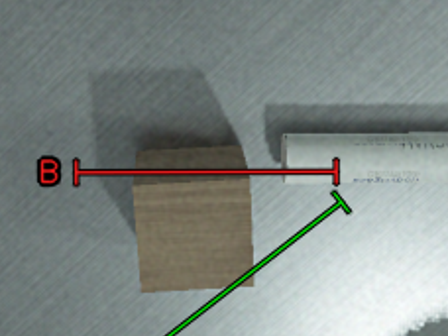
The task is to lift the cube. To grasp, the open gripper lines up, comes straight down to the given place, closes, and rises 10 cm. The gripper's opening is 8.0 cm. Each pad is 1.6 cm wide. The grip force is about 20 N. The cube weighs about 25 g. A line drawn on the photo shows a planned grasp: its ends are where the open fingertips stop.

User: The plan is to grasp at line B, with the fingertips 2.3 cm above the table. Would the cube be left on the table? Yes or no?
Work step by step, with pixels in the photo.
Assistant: Open fingertips: (76, 172) and (336, 171)
Way in: clear.
The fingers overlap it by 1.2 cm from their tips.
Width at the pads: 3.4 cm
Once gripped, the pads press on it head-on.
Weight: about 25 g
Center of mass: (193, 216), 1.5 cm horizontally from the middle of where it's gripped
The pads can hold that.
Answer: No
